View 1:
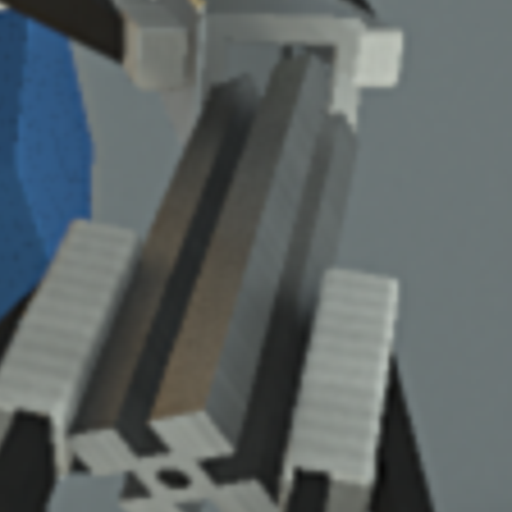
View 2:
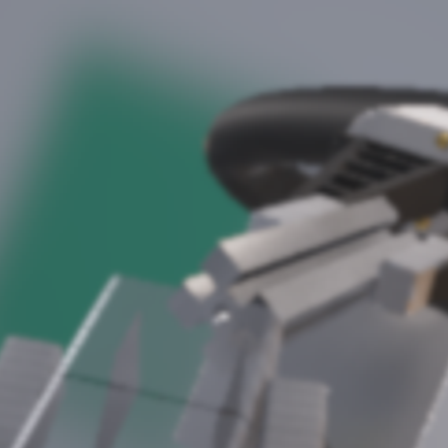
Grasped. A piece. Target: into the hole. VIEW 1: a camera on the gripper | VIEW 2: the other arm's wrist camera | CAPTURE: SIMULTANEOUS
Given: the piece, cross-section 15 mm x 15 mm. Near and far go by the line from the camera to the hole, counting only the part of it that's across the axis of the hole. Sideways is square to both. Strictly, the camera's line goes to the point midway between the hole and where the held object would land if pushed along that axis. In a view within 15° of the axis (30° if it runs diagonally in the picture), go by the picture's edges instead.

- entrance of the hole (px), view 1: [278, 97]
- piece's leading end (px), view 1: [286, 114]
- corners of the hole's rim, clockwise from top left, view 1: [229, 43], [334, 47], [324, 148], [221, 147]
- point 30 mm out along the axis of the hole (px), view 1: [334, 171]
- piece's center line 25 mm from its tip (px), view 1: [249, 229]
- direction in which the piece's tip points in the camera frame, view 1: [0.08, -0.48, 0.88]
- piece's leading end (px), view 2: [221, 311]
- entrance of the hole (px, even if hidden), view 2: [191, 360]
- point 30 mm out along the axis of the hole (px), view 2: [238, 250]
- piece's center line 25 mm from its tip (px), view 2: [298, 280]
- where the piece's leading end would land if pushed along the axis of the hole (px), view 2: [202, 356]
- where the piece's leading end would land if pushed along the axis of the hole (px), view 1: [268, 90]
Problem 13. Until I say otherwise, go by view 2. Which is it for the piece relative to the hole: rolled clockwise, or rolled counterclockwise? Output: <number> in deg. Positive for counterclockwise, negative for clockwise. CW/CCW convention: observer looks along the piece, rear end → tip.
31
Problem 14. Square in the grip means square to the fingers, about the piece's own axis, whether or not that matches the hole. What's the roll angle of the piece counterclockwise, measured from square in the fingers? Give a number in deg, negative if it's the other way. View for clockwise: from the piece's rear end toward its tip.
31
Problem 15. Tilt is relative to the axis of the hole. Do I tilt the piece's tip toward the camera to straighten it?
No.
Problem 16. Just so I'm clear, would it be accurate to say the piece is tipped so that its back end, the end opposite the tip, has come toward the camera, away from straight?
No
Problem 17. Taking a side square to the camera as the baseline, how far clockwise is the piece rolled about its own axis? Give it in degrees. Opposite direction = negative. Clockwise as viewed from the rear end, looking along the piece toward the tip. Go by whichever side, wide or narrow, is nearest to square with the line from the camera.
19
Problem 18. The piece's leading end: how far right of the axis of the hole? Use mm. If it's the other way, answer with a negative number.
1.2
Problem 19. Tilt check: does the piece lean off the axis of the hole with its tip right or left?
left
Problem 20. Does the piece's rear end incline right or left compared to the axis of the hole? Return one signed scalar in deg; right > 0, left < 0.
25
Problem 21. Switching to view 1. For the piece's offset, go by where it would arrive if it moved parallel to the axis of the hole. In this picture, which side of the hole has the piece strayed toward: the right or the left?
It has strayed toward the left.
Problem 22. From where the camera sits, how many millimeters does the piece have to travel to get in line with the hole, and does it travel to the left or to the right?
1.4 mm, to the right
